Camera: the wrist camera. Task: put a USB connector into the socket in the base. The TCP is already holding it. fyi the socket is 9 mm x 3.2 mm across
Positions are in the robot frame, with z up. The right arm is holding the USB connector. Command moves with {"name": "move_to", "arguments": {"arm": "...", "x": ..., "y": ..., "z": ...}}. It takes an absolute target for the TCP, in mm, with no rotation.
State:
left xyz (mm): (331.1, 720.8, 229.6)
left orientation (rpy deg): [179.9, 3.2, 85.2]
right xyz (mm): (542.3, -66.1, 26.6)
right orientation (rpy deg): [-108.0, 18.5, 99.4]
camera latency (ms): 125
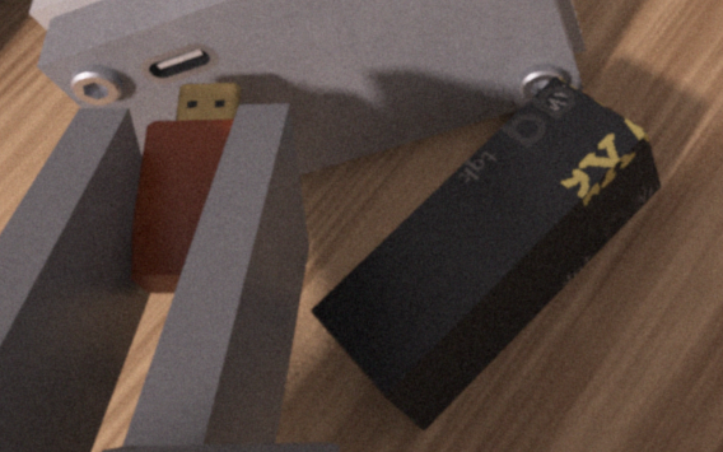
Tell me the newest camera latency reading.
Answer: 125 ms
